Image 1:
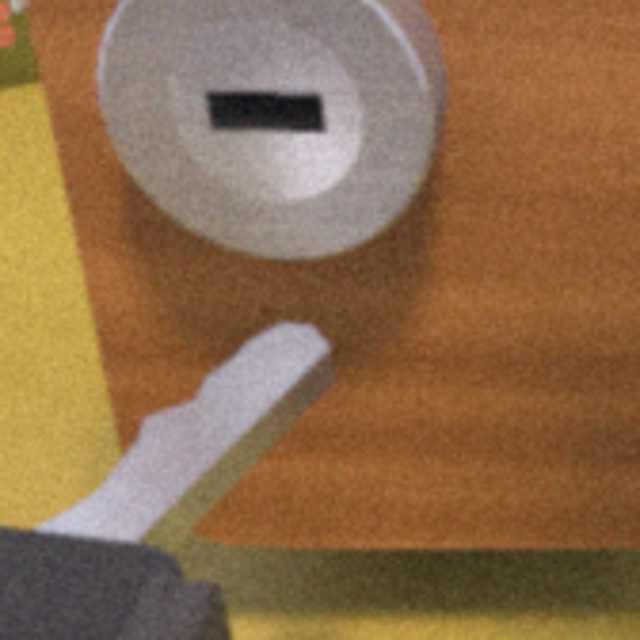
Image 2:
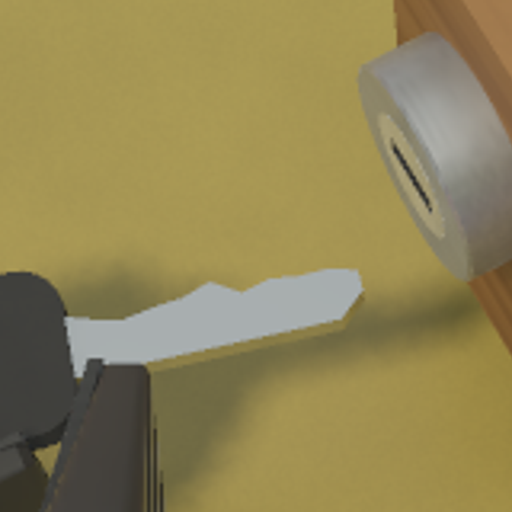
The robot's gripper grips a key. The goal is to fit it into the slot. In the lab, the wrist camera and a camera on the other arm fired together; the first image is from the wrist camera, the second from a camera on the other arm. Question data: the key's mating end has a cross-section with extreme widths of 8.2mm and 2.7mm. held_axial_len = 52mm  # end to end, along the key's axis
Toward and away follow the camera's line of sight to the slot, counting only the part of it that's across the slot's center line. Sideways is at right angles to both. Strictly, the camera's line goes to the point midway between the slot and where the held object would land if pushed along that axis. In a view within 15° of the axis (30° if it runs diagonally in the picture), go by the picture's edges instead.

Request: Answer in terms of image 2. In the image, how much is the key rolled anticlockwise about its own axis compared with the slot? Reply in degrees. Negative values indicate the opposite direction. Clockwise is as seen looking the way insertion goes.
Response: +2

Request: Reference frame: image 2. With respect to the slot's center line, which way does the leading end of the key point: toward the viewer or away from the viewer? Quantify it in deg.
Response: 6° toward

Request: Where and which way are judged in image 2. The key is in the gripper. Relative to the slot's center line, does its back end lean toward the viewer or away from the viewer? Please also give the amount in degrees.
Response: 6° away

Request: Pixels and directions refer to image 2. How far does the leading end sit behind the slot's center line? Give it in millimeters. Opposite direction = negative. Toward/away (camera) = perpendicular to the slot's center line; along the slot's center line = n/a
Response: +12.8

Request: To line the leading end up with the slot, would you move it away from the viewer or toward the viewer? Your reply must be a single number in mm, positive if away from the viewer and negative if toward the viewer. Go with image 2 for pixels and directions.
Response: -12.8

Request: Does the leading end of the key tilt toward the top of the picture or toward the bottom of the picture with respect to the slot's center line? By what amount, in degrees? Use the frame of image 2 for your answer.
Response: 14° down

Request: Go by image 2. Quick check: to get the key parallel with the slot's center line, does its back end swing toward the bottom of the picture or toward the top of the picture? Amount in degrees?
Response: 14° down

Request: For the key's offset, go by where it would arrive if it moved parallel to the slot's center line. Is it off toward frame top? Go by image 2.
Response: No

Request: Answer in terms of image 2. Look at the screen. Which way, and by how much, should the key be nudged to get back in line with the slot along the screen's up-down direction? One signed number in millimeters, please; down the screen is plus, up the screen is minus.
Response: -7.9 mm
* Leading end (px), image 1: [300, 341]
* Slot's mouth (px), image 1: [266, 112]
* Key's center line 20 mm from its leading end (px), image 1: [169, 468]
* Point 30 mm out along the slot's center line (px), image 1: [173, 290]
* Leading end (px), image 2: [361, 285]
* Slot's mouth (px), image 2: [411, 176]
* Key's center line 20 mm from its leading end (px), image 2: [181, 325]
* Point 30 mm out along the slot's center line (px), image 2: [149, 307]
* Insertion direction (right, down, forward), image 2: [0.88, -0.46, 0.14]
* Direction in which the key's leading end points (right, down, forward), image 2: [0.97, -0.22, 0.07]
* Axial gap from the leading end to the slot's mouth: 8.1 mm
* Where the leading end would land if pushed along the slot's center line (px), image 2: [426, 252]
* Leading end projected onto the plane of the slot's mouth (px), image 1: [319, 293]
